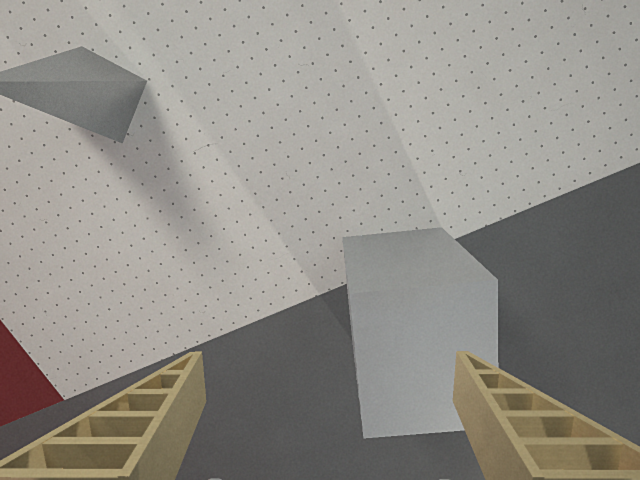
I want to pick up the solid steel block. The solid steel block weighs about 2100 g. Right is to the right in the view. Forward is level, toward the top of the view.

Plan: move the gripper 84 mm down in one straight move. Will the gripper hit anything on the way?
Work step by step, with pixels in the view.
Path of the gripper's tip: (328, 376) to (327, 270)
Height above the table: 129 mm to 44 mm
After 49 mm, a finger hits the solid steel block at (416, 320).
Answer: Yes.
